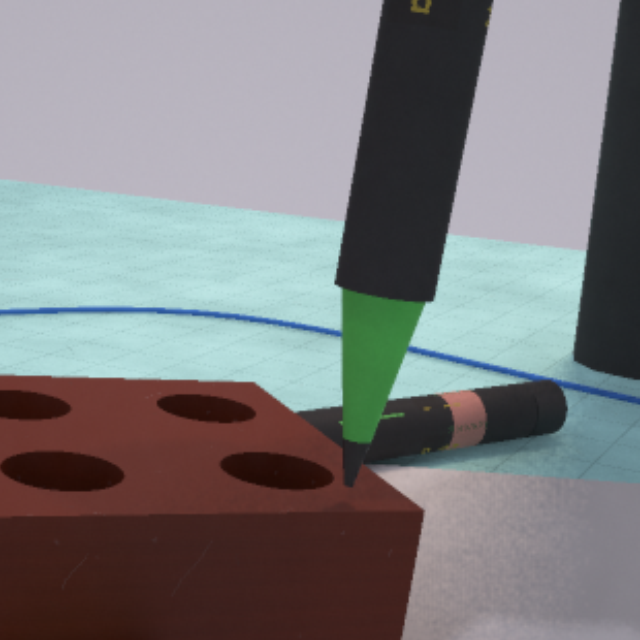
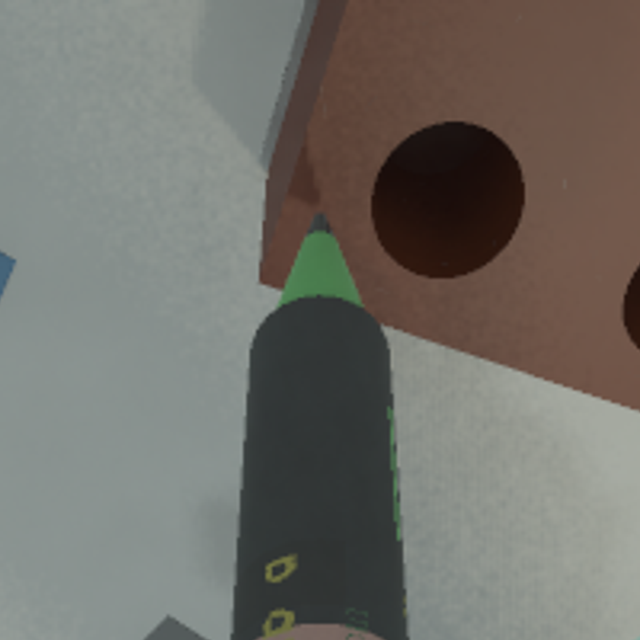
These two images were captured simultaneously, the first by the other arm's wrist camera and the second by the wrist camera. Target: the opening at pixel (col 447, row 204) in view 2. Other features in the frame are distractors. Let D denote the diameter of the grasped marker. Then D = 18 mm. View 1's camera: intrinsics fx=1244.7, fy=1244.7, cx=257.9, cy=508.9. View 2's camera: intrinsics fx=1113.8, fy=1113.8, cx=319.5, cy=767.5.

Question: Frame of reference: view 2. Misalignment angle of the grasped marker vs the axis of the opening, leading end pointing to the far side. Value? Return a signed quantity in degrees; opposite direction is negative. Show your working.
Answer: If it were straight, the grasped marker would be seen about 24° from end-on
It's seen about 27° from end-on
Its tail end leans 27 - 24 = 3° to the far side, so its leading end points to the near side
Answer: -3
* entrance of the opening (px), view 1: [277, 470]
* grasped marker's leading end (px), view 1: [348, 485]
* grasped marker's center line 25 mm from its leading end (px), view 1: [372, 354]
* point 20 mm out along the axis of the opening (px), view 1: [290, 372]
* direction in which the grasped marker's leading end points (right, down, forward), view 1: [-0.15, 0.94, 0.30]
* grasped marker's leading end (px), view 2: [319, 218]
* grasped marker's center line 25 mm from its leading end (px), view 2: [319, 311]
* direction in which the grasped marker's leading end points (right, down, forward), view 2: [0.00, -0.80, 0.60]
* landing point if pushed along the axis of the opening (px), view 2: [320, 208]
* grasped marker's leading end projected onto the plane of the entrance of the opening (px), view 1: [345, 501]
